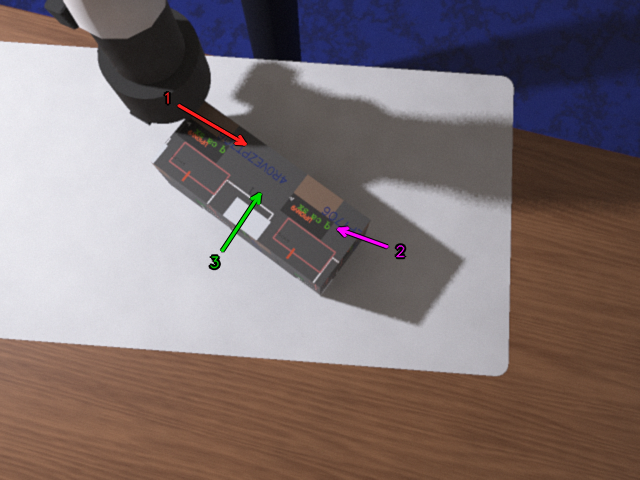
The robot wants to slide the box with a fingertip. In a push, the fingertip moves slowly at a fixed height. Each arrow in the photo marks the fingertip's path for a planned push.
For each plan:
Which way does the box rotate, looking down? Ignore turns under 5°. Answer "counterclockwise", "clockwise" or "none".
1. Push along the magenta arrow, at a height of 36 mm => none
